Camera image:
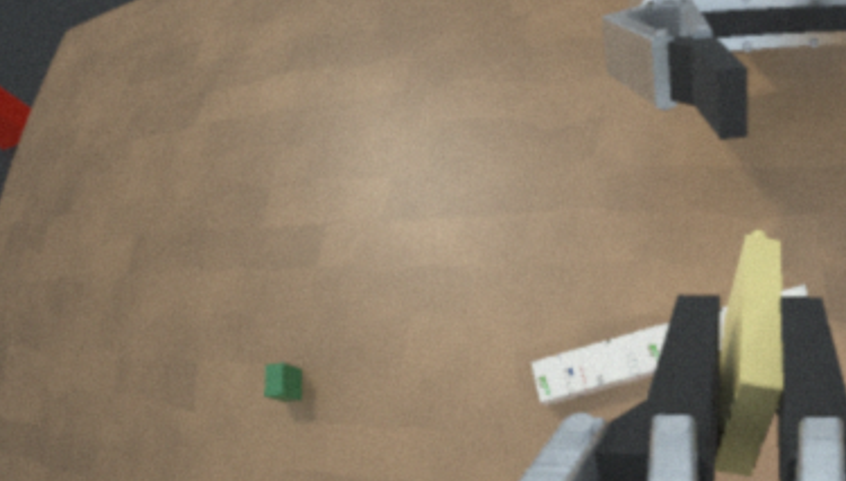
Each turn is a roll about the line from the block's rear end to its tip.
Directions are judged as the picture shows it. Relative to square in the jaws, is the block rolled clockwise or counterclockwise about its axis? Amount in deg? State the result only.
12° clockwise
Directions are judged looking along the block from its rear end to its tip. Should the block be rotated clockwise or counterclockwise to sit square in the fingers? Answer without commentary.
Counterclockwise
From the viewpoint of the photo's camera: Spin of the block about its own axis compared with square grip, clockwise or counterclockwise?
Clockwise
